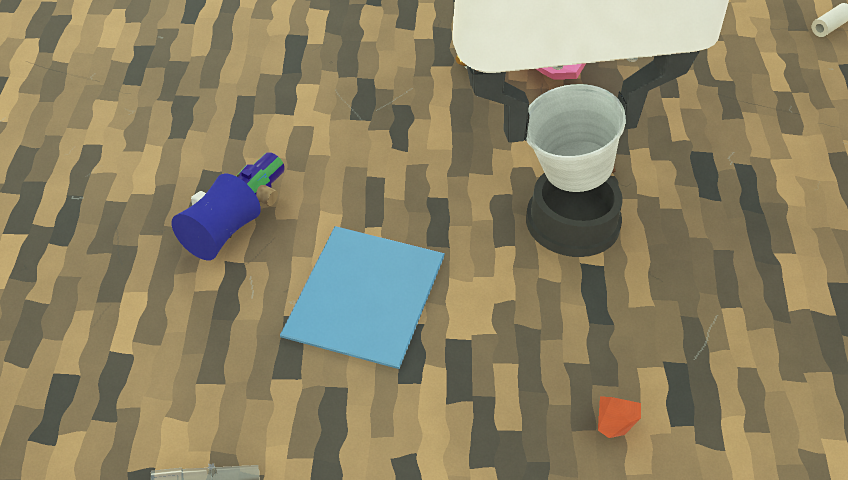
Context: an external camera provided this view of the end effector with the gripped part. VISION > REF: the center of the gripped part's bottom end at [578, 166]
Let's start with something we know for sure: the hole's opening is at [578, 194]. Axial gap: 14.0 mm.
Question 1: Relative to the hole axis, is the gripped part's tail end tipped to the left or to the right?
Left

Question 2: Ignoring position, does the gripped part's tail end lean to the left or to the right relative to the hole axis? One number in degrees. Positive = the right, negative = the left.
-12

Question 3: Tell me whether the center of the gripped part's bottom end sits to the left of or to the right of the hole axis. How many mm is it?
2.2 mm left

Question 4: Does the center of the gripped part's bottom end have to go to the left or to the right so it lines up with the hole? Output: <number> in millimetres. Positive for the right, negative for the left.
2.2

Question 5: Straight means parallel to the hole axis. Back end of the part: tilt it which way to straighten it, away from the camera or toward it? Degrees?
Away from the camera, 7°

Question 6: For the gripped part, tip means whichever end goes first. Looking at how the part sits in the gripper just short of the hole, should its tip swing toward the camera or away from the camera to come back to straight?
Its tip should swing 7° toward the camera.

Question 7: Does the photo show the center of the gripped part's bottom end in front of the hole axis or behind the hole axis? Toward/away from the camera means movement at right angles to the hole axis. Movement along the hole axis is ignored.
Behind

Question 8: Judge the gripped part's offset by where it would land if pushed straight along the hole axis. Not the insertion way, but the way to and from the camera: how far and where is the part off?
5.4 mm too far from the camera

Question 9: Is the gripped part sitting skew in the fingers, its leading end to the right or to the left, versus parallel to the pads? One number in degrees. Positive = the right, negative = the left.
13
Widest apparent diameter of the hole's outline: 73 px
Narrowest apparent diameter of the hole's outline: 50 px
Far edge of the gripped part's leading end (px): [582, 141]
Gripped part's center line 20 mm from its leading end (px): [575, 137]
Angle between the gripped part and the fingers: 13 deg
